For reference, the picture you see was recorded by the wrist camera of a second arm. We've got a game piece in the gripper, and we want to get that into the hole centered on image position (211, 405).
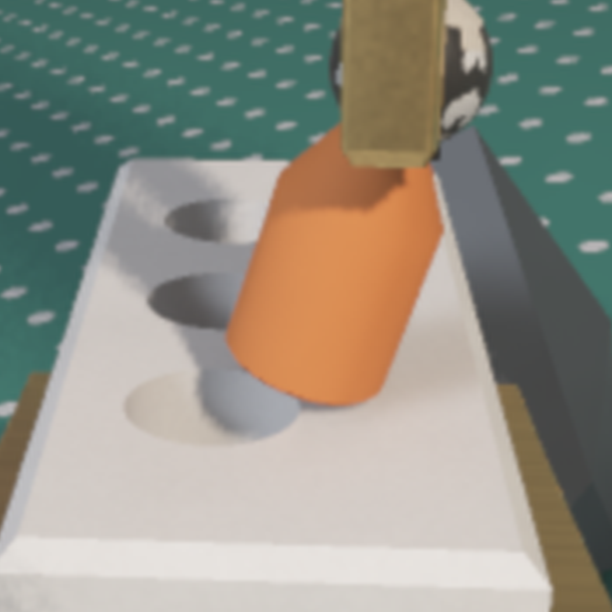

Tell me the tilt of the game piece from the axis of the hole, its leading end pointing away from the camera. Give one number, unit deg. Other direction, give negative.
4

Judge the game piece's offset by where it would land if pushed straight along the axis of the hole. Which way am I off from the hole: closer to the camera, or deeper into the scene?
Deeper into the scene.

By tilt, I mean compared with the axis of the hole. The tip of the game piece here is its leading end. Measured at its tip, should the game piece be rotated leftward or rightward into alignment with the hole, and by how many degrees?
Rightward, 16°
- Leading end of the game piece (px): (303, 362)
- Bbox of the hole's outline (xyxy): [123, 369, 299, 445]
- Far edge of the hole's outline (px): (214, 369)
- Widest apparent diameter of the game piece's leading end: 154 px
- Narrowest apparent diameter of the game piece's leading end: 69 px
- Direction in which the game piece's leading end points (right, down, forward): [-0.27, 0.84, 0.47]
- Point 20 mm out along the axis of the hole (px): (213, 179)
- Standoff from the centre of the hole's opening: 2 mm
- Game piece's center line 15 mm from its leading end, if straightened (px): (309, 195)
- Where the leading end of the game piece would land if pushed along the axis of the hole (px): (302, 388)
